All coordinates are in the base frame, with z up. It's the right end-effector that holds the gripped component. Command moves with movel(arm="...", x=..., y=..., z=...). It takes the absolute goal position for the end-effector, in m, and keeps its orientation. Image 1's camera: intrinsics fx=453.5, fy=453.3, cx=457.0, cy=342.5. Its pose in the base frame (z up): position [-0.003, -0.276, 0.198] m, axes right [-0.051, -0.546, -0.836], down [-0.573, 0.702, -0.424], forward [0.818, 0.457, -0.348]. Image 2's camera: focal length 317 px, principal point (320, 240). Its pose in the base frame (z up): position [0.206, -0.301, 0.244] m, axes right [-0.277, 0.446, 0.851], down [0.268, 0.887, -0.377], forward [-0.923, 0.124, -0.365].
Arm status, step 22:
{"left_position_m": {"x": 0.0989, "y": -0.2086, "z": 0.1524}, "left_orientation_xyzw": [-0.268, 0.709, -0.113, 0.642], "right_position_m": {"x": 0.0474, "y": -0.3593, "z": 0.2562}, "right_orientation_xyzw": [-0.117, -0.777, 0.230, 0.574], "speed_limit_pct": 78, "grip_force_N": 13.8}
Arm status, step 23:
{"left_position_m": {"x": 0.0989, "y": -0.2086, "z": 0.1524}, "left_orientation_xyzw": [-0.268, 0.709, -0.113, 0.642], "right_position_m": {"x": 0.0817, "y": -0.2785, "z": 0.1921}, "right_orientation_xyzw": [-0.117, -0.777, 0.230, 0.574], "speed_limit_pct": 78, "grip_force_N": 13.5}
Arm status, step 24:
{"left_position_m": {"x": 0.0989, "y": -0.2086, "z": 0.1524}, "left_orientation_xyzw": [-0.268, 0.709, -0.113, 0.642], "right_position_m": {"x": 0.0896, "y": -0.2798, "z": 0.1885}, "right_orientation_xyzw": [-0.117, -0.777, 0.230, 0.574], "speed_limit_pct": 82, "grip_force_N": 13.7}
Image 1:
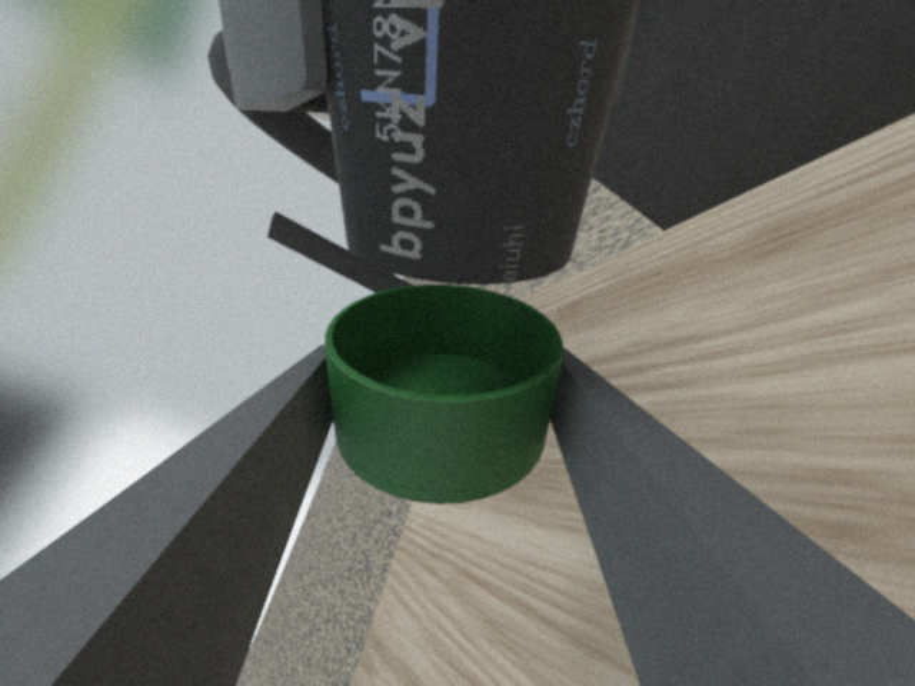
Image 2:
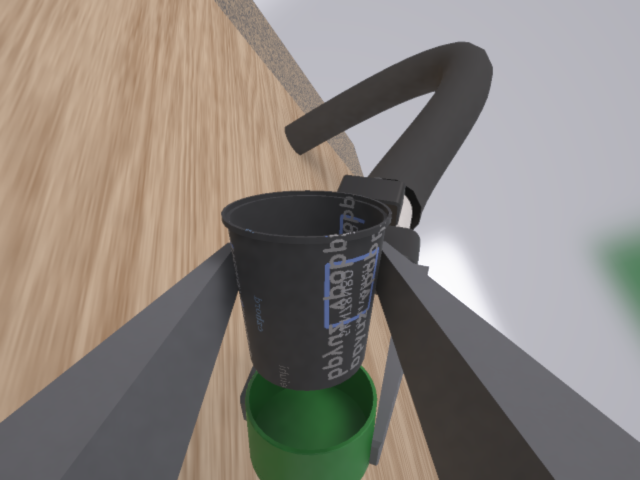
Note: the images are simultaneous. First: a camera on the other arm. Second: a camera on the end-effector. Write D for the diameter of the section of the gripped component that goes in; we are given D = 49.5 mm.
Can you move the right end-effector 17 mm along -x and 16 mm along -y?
movel(arm="right", x=0.0726, y=-0.2958, z=0.1885)
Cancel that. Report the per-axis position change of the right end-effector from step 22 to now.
{"x": 0.0422, "y": 0.0795, "z": -0.0677}
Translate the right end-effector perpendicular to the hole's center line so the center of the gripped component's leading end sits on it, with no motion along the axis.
movel(arm="right", x=0.0912, y=-0.2786, z=0.1904)
